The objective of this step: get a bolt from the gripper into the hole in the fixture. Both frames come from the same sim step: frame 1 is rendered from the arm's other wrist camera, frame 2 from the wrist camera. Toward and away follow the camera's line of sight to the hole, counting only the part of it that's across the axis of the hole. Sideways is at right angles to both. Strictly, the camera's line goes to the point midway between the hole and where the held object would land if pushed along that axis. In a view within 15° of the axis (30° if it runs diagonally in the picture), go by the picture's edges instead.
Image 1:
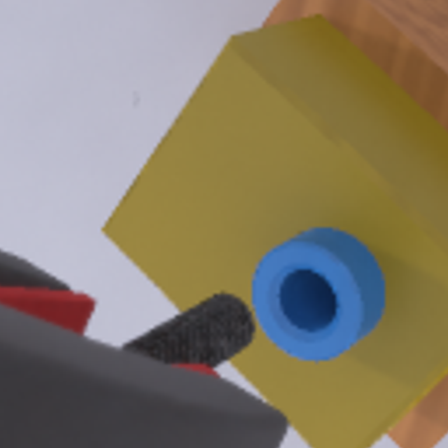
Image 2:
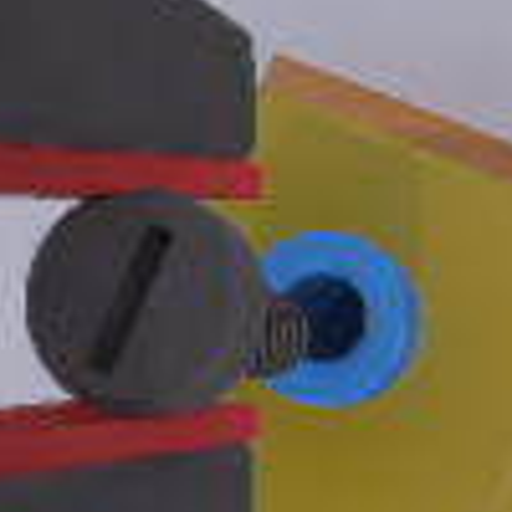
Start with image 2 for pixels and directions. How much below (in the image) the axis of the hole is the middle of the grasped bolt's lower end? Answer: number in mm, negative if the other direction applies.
1.9

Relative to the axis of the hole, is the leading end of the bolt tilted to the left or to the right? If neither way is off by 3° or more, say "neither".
neither
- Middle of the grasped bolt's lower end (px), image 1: (229, 322)
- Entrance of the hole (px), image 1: (303, 303)
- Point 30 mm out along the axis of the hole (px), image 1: (137, 408)
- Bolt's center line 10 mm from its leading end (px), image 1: (171, 356)
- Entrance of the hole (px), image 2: (319, 317)
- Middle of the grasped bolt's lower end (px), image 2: (266, 334)
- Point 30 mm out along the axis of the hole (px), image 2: (223, 284)
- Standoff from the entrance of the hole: 12.4 mm
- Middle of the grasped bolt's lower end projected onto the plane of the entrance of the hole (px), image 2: (302, 343)
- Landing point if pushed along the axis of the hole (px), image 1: (290, 284)
